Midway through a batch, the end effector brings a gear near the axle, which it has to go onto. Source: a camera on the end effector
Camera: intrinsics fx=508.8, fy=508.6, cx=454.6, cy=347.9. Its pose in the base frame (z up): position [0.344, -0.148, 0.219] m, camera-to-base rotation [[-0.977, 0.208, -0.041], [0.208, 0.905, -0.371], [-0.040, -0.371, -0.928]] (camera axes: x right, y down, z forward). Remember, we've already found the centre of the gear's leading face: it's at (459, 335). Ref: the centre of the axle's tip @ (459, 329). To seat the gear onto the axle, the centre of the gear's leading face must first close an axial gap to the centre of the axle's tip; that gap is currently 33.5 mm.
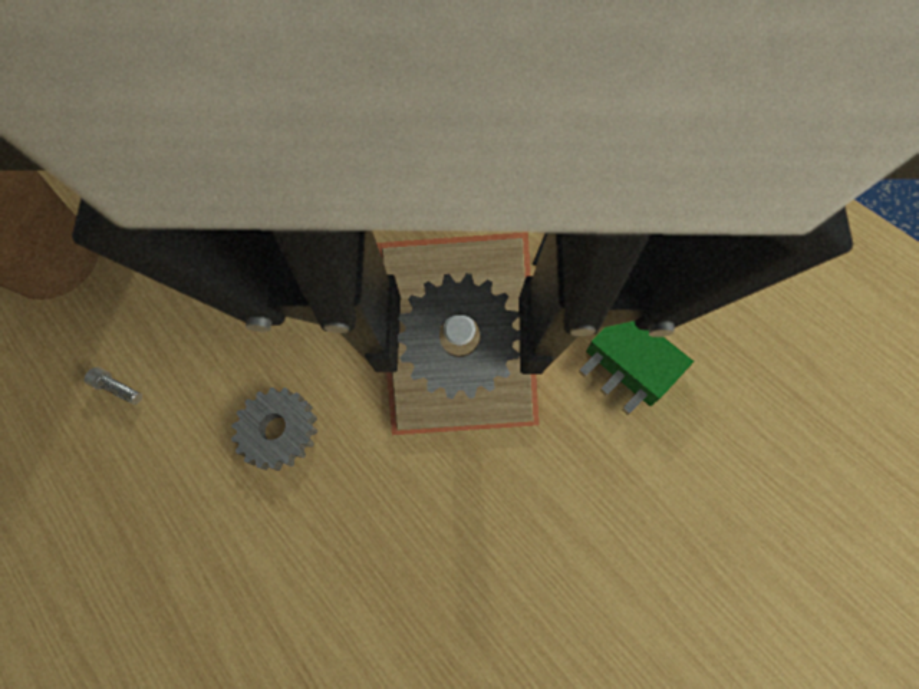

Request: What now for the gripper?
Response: It's lined up and straight, so guide it straight on.

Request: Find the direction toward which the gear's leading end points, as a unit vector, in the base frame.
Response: [-0.07, -0.45, -0.89]

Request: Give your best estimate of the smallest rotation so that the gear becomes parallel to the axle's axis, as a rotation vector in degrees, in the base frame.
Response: [0, 0, 0]

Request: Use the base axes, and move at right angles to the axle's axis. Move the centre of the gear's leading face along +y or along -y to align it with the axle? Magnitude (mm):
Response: 0.1 mm +y

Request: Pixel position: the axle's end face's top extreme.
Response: (459, 316)

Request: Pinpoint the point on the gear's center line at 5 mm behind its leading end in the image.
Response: (459, 336)

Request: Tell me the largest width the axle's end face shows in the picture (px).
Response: 26

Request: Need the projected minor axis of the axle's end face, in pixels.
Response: 26

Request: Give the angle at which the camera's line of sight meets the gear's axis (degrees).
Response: 3

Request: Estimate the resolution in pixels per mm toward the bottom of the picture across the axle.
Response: 2.8

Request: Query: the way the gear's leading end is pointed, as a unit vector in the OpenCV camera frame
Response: [0.01, -0.09, 1.00]

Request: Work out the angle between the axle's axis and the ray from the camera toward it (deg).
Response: 3

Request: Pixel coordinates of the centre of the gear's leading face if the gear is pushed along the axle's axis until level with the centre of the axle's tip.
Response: (459, 329)
